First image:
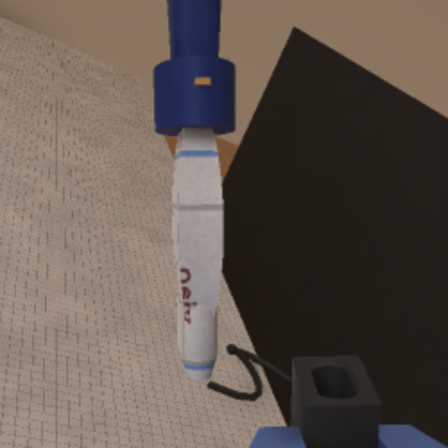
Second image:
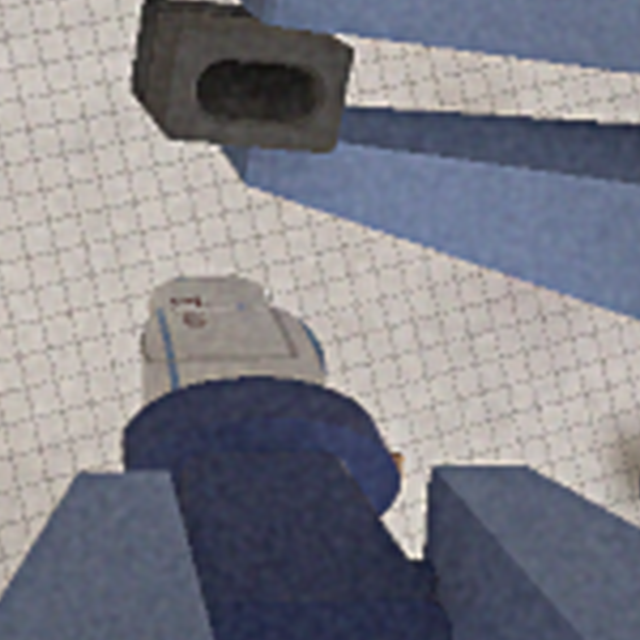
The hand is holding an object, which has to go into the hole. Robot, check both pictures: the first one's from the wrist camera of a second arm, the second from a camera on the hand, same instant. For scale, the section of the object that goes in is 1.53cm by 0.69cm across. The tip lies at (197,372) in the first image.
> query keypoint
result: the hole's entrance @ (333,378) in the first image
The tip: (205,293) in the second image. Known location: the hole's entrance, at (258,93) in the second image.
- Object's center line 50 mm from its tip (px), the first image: (194,98)
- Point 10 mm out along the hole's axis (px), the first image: (335,330)
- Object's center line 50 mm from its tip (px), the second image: (256,465)
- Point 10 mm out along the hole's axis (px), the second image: (281,114)
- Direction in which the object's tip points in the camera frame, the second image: [0.03, -0.34, 0.94]
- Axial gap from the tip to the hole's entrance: 0.9 mm
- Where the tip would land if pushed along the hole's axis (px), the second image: (203,290)
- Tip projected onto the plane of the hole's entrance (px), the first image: (197,376)

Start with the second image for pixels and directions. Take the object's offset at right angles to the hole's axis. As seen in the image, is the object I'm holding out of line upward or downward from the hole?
downward

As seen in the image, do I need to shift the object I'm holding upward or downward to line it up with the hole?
upward

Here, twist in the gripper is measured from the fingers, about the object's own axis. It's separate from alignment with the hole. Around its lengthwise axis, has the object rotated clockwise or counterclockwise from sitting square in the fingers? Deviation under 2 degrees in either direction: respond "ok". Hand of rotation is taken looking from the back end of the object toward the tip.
ok

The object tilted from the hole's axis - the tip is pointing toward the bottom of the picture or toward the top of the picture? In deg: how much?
Down, 2.4 degrees

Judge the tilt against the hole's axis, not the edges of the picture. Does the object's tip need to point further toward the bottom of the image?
No

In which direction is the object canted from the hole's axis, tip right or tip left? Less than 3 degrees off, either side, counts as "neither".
Right

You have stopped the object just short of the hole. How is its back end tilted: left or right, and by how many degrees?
Left, 7.8°

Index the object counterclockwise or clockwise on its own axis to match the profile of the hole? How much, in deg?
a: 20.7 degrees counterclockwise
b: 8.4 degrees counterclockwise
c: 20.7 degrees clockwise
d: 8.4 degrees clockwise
d

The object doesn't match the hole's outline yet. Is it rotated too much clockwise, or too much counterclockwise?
It's rotated too much counterclockwise.

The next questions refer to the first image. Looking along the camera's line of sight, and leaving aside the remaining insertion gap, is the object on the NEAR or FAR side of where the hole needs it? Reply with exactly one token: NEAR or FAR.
FAR
